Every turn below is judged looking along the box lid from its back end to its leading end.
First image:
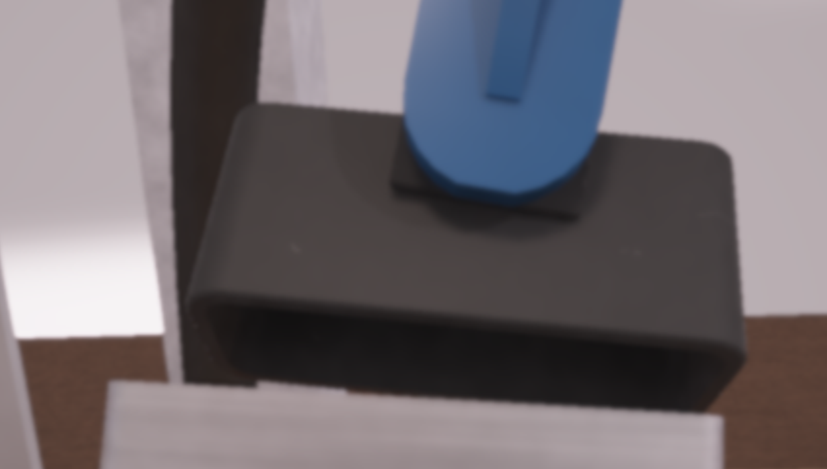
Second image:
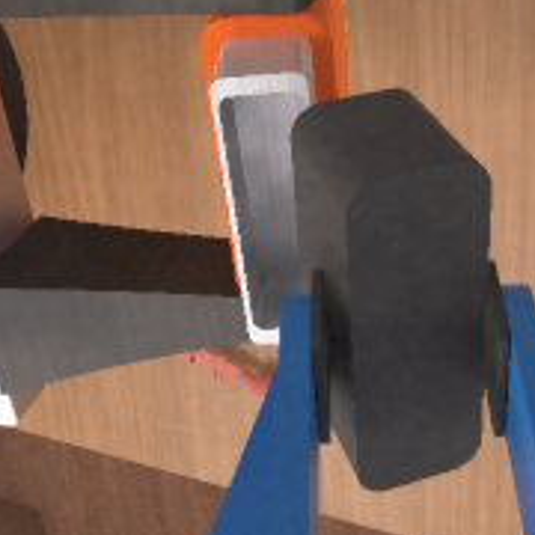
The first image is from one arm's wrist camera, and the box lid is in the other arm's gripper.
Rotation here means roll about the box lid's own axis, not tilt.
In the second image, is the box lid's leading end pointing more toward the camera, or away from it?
Away
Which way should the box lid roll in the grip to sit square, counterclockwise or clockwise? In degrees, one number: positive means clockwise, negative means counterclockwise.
-1
